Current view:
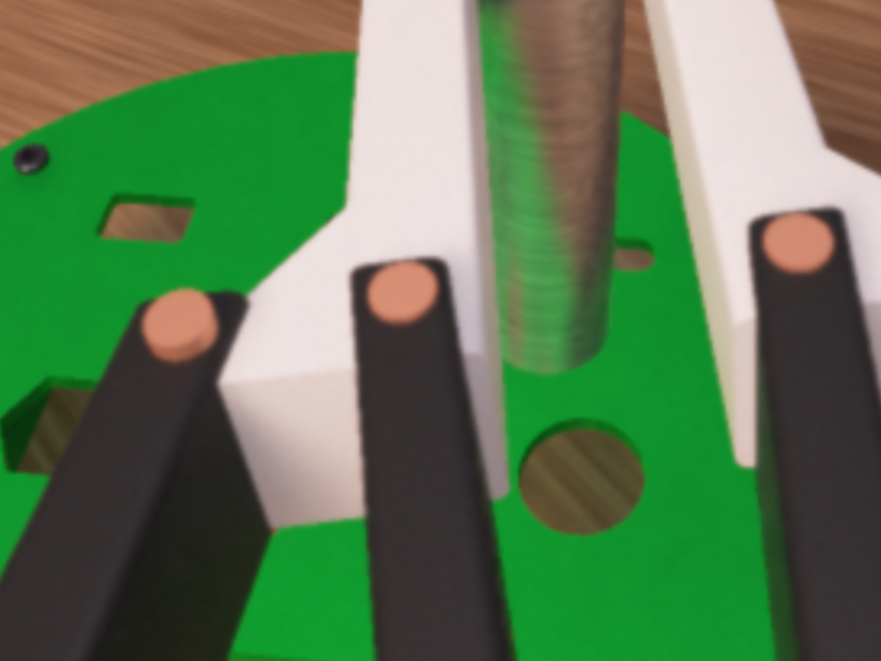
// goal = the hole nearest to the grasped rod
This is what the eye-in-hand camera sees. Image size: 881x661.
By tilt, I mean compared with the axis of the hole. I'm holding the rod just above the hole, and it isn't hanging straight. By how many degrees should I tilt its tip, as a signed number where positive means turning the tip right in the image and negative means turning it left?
2.8°
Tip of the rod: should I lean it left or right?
Right.
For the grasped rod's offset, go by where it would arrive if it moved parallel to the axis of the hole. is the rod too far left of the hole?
yes
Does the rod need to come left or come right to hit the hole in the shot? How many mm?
Right, 3.2 mm
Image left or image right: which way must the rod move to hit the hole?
Image right
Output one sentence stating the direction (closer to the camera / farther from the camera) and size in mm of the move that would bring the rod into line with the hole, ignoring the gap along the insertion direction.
Move it 5.0 mm farther from the camera.
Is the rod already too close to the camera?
Yes
